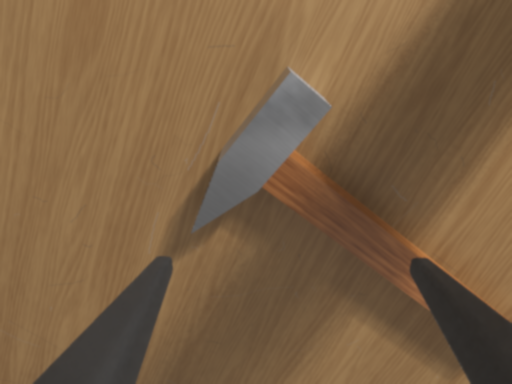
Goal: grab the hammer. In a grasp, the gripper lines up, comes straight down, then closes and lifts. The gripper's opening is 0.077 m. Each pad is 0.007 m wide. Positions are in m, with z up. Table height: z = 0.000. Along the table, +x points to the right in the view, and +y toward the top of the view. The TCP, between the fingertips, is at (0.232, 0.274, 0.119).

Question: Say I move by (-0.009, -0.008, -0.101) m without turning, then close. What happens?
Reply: It slips out of the fingers as they lift.

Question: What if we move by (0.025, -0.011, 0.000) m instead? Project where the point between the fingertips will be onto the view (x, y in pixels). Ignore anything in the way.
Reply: (364, 292)

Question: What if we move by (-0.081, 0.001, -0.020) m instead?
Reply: (72, 229)

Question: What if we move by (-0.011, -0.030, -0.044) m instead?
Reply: (258, 260)
